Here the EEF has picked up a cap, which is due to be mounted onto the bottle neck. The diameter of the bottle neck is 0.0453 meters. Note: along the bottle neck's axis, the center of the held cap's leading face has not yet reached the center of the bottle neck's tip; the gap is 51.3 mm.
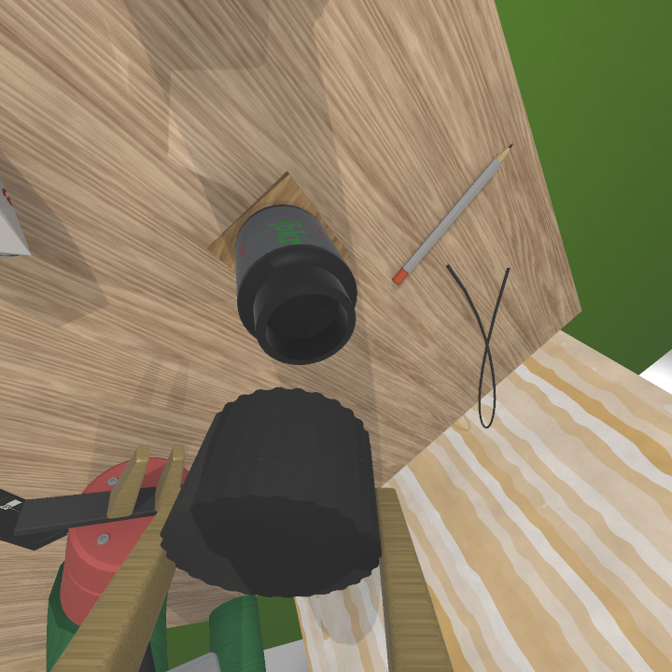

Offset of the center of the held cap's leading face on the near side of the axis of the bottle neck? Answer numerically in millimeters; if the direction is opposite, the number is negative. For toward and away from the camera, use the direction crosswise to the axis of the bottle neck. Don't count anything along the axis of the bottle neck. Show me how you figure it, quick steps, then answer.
Leading end at (290, 447), bottle neck at (308, 329)
Gap along the axis ≈ 51.3 mm
Pushed straight on, it lands at (273, 343)
Its miss has a component of 5.6 px to the far side
Scale that way ≈ 1.72 px/mm
Offset = 5.6 / 1.72 = 3.3 mm
Answer: -3.3
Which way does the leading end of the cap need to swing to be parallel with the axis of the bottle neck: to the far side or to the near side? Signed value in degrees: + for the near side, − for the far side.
10
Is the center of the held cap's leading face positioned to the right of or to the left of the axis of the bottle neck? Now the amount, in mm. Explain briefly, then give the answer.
Leading end at (290, 447), bottle neck at (308, 329)
Gap along the axis ≈ 51.3 mm
Pushed straight on, it lands at (273, 343)
Its miss has a component of 37.3 px left
Scale that way ≈ 2.27 px/mm
Offset = 37.3 / 2.27 = 16.4 mm
Answer: Left, 16.4 mm
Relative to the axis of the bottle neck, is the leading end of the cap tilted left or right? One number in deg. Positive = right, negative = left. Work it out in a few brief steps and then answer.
Leading end at (290, 447)
30 mm back along its center line: (272, 555)
If it were straight, that would be at (309, 557)
The difference has a component of 33.4 px left
At about 4.33 px/mm, that's 33.4 / 4.33 = 7.7 mm
Its tail end leans asin(7.7 / 30) = 15° that way, so its leading end points right
Answer: 15
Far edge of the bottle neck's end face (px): (314, 363)
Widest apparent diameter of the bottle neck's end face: 98 px
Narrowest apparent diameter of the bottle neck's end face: 75 px
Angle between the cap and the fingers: 0°
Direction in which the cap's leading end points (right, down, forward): [0.01, -0.53, 0.85]
